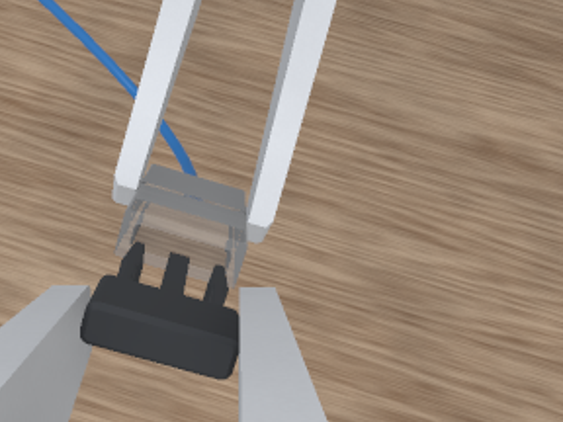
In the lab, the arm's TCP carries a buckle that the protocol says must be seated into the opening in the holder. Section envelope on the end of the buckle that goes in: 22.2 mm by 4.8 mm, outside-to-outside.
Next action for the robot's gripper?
It's lined up and straight, so guide it straight in.
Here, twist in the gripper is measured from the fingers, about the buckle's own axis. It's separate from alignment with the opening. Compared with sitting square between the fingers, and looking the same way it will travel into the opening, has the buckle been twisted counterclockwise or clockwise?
clockwise
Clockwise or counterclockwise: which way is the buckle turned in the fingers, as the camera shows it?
clockwise
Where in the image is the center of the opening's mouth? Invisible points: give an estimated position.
[180, 249]
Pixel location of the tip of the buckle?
[177, 264]
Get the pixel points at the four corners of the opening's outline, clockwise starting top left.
[134, 223], [233, 251], [225, 275], [128, 247]
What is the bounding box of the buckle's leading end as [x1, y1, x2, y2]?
[129, 241, 225, 286]
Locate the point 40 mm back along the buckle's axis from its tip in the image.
[160, 337]
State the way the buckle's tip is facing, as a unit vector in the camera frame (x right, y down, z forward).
[0.00, -0.31, 0.95]
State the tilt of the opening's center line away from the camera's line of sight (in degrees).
17°
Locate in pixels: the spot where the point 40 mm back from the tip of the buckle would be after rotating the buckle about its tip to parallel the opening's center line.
[160, 337]
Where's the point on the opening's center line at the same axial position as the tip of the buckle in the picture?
[177, 264]
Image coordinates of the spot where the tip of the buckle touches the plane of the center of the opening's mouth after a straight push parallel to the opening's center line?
[180, 249]
